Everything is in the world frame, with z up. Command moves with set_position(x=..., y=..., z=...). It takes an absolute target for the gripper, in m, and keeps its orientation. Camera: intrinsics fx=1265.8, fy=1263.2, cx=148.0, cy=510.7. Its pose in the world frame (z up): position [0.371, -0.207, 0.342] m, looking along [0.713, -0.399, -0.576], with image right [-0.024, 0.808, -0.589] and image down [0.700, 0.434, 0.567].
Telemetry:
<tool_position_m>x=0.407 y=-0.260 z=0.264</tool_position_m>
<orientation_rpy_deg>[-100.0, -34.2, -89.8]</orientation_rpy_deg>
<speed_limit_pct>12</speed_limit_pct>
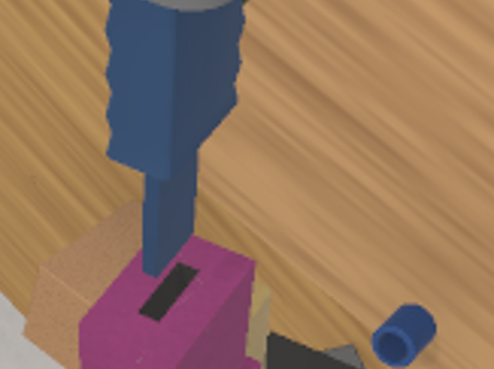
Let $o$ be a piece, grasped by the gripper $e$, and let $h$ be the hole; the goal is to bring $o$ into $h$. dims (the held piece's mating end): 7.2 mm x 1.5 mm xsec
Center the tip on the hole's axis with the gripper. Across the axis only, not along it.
set_position(x=0.407, y=-0.260, z=0.264)
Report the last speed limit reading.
12%
